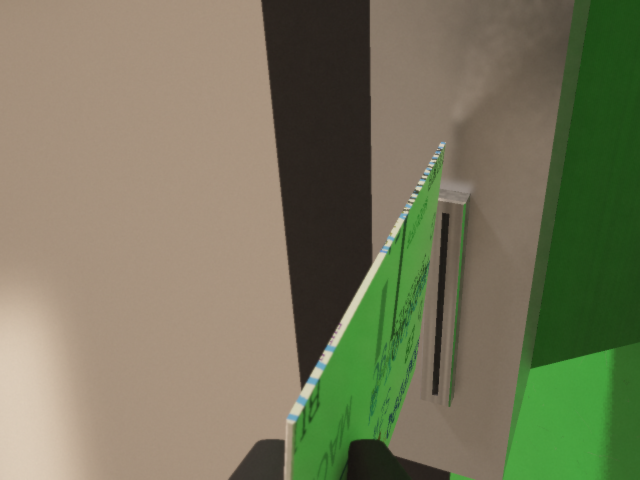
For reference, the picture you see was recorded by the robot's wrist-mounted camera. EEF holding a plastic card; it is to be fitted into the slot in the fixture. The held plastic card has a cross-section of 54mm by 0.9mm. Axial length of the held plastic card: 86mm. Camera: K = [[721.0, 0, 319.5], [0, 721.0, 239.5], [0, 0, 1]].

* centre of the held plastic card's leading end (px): (427, 263)
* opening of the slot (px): (439, 312)
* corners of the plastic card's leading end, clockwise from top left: (440, 148), (445, 149), (416, 363), (412, 362)
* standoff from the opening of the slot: 6 mm
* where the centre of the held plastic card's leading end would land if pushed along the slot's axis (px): (434, 248)
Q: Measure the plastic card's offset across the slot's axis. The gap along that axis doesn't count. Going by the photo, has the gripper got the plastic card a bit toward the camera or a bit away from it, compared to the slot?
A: A bit toward the camera, 17 mm.
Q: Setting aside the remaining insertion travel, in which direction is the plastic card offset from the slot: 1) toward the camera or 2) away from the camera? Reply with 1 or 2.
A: 1
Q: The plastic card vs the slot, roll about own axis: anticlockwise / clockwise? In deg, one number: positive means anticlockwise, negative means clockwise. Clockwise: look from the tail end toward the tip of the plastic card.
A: -3
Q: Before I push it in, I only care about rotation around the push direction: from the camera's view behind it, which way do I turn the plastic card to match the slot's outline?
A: Counterclockwise
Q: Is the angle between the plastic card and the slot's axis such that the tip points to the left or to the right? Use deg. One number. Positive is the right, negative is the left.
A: -2
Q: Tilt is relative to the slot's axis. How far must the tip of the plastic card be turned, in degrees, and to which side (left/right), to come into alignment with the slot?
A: 2 degrees, right
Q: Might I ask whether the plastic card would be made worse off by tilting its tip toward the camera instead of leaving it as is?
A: No
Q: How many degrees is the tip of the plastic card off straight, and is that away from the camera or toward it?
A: 10°, away from the camera
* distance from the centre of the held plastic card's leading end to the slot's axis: 18 mm
